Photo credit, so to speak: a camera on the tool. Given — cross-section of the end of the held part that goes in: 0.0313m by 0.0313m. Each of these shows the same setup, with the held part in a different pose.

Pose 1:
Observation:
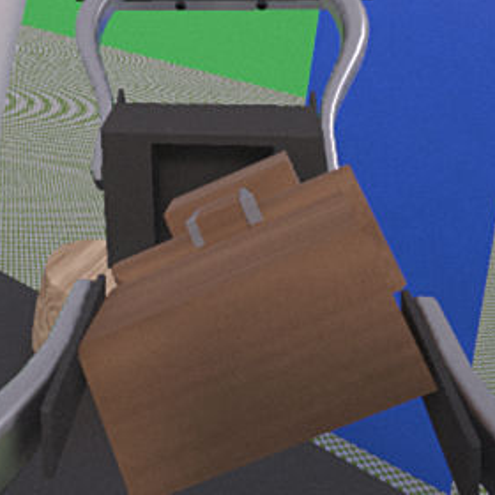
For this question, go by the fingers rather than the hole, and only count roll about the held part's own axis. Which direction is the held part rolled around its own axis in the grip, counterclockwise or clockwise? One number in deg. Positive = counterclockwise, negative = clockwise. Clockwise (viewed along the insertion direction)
24

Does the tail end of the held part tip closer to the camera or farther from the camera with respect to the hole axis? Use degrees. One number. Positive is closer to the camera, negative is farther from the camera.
16

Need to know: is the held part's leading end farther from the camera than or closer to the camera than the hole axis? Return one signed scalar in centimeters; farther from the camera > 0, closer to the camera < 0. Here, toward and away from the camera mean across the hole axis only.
0.03

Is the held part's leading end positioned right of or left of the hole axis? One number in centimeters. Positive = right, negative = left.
1.11
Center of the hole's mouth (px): [213, 202]

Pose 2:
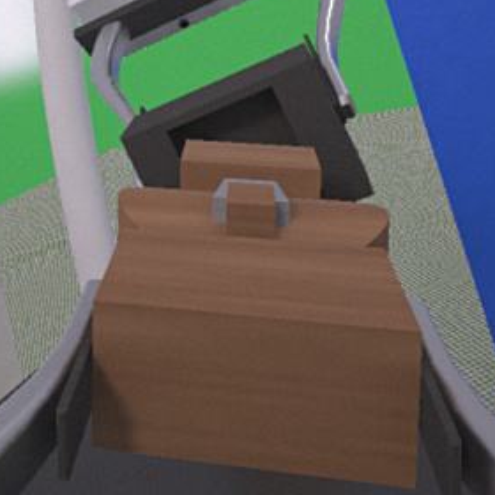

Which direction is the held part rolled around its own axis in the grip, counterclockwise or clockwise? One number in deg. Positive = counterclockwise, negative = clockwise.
-2

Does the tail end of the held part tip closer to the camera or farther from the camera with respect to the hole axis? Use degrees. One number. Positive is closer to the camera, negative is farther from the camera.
1

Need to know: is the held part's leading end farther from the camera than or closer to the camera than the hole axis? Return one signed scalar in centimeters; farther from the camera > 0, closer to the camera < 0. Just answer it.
0.21

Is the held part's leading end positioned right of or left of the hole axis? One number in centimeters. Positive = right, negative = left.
0.23
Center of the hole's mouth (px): [243, 162]

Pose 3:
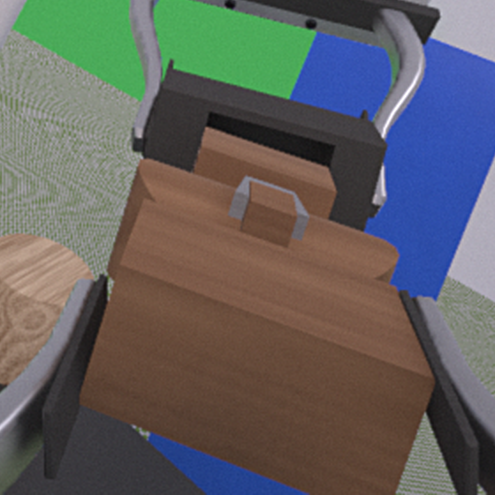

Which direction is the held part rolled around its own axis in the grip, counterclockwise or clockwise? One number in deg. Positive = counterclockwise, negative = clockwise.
-18

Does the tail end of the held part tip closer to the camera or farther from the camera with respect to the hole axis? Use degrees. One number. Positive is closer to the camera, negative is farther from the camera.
0

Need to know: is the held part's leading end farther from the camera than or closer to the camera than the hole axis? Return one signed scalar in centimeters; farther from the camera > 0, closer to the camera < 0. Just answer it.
0.07

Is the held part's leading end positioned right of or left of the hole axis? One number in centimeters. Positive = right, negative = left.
-0.24
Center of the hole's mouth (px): [256, 188]

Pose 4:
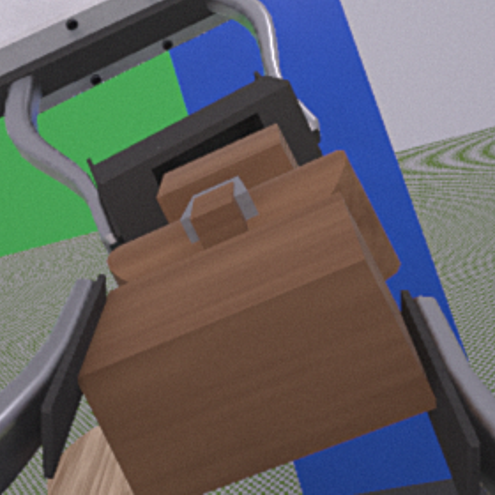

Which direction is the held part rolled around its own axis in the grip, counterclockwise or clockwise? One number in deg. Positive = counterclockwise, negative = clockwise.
26

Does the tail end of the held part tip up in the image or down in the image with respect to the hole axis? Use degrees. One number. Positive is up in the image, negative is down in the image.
-9

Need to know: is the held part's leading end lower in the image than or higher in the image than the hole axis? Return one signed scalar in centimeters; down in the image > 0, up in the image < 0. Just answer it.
-0.22

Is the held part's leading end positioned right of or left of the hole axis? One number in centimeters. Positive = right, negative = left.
0.01
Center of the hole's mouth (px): [230, 195]

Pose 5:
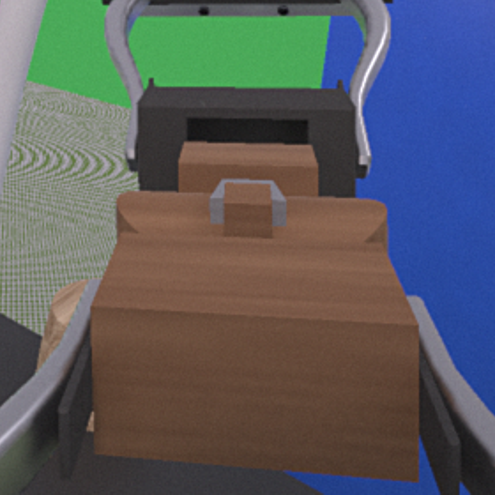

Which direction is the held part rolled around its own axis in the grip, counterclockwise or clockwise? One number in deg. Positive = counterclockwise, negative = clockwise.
0

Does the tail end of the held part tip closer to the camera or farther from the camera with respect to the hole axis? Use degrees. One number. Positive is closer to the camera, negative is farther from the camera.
0

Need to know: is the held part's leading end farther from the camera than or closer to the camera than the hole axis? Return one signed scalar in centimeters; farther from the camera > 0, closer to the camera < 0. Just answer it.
0.00

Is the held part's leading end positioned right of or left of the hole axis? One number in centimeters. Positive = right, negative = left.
0.00
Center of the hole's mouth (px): [247, 178]

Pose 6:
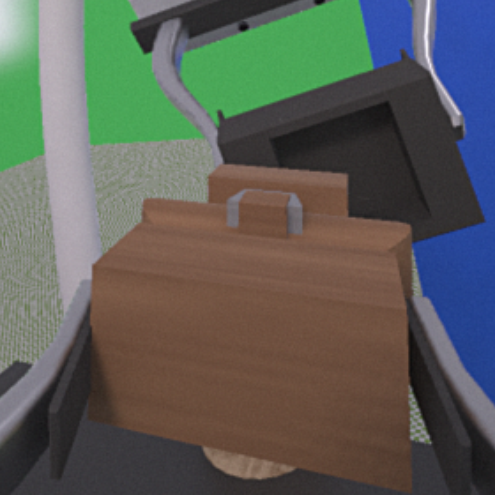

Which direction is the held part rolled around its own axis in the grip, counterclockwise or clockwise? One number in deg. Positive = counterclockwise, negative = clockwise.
-1

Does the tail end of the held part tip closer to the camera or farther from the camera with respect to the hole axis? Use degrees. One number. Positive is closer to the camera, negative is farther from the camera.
11

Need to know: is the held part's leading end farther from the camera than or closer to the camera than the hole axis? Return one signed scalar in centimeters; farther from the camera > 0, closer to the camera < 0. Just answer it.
0.30

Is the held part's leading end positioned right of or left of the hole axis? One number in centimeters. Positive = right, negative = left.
-2.03
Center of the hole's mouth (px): [349, 178]

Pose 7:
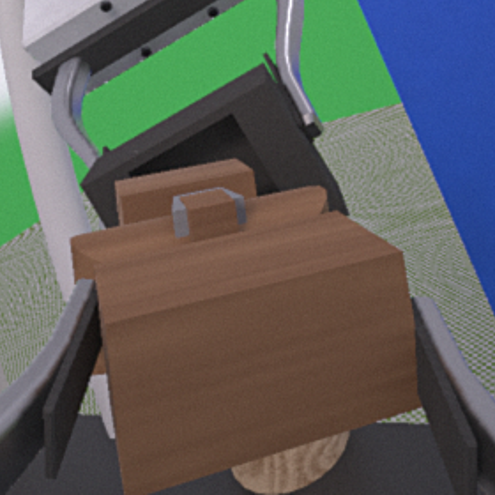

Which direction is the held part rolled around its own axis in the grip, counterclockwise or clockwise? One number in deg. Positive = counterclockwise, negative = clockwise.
8

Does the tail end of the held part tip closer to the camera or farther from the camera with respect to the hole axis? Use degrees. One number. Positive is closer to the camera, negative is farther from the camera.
13

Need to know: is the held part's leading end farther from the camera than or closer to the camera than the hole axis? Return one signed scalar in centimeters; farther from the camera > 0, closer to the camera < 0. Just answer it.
0.47

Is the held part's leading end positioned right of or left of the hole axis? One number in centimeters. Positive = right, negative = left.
-0.57
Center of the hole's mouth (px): [211, 196]

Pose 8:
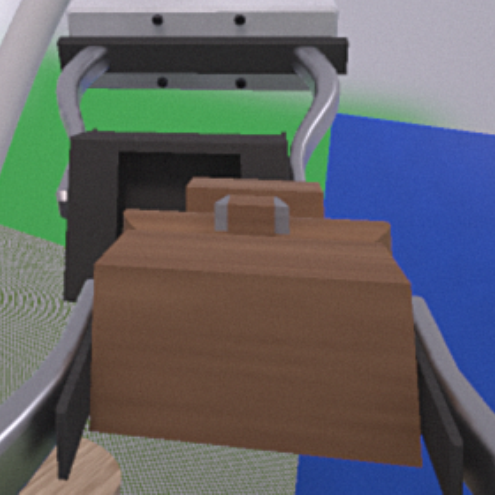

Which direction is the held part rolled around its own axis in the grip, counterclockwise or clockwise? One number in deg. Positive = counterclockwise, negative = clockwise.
0

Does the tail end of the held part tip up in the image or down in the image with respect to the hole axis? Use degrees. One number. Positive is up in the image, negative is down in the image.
0

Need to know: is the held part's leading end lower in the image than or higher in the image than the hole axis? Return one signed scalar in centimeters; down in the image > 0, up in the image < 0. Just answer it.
0.42

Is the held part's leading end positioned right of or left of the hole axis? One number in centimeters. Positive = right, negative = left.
2.04
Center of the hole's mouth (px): [178, 218]
